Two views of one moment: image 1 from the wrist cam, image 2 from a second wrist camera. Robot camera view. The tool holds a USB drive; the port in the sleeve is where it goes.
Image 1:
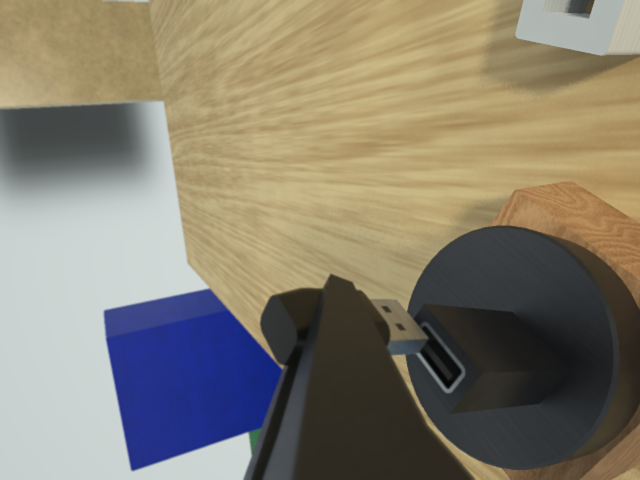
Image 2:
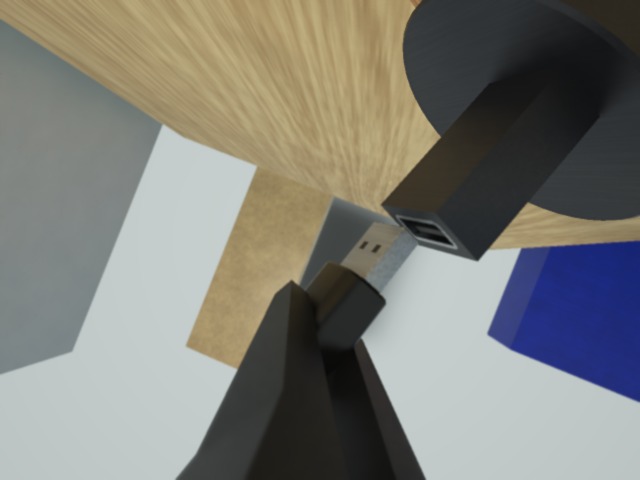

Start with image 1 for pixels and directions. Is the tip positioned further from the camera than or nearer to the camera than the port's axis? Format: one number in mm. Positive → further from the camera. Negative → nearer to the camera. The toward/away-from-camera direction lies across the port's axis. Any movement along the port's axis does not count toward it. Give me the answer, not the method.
6.3
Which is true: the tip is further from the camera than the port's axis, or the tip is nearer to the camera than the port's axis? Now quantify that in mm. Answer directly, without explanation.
6.3 mm further
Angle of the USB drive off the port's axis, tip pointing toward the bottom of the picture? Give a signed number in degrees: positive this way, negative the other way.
-3
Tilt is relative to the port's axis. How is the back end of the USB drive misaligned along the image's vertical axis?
Tilted down
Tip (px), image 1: [407, 325]
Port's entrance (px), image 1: [436, 356]
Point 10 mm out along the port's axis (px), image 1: [401, 356]
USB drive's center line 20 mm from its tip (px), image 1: [333, 327]
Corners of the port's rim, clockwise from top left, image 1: [424, 324], [463, 371], [448, 390], [411, 342]
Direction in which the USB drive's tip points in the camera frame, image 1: [0.80, 0.09, 0.59]
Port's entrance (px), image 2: [425, 231]
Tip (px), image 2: [396, 231]
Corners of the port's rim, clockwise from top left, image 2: [398, 217], [436, 224], [455, 246], [415, 236]
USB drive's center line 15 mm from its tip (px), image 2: [347, 293]
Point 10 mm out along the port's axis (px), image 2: [387, 273]
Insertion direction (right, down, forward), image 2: [0.67, -0.74, 0.13]
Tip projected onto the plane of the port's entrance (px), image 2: [400, 225]
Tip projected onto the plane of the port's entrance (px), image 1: [411, 325]
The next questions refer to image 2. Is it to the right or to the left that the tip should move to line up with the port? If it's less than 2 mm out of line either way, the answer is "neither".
Right
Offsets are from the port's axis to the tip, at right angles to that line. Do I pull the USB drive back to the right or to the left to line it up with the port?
right
